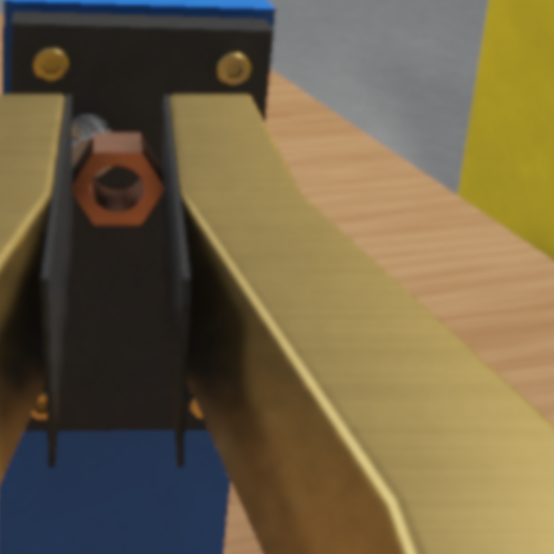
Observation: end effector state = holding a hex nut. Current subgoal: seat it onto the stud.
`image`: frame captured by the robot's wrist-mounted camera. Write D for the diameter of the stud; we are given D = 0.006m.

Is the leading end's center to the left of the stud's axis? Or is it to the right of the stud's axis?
Right
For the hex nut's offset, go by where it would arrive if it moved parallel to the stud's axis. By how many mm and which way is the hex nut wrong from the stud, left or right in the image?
3 mm right
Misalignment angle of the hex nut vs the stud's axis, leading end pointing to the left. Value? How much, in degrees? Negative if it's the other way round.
-4
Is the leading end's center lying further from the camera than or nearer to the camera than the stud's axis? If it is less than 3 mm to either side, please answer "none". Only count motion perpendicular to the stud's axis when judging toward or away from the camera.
none
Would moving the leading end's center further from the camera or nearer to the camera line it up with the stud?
Further
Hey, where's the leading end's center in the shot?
[117, 167]
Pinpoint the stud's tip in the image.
[90, 157]
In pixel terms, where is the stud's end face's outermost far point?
[93, 178]
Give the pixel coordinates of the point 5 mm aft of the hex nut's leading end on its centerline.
[117, 188]
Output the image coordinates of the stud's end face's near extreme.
[88, 137]
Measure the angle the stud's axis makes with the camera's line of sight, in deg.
23°
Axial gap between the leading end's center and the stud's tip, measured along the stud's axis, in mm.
9 mm
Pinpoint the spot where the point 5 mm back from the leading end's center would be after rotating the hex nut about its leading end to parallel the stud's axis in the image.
[120, 184]
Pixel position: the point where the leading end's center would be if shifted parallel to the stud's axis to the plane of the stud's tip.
[113, 140]
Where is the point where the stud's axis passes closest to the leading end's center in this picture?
[93, 186]
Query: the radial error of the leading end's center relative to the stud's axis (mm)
4 mm
